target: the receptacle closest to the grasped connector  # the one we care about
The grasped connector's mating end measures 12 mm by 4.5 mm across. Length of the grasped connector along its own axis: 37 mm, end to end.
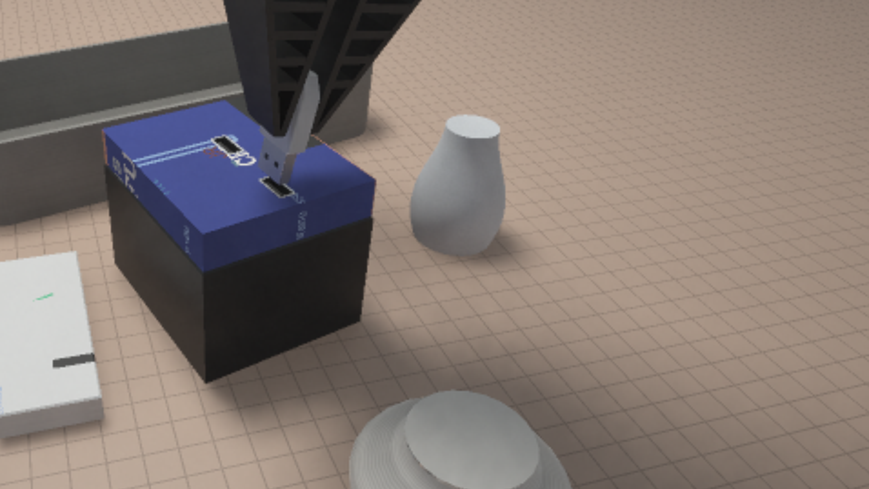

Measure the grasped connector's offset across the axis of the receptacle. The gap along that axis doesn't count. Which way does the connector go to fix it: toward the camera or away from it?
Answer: Toward the camera, 2.2 mm.
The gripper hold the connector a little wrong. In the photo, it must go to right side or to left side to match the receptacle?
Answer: Right side
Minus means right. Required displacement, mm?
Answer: -1.4 mm
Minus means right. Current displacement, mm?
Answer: 1.4 mm
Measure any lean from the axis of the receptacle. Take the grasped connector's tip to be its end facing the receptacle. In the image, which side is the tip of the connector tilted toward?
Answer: Left
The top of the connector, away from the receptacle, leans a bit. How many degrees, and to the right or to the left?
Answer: 11° to the right
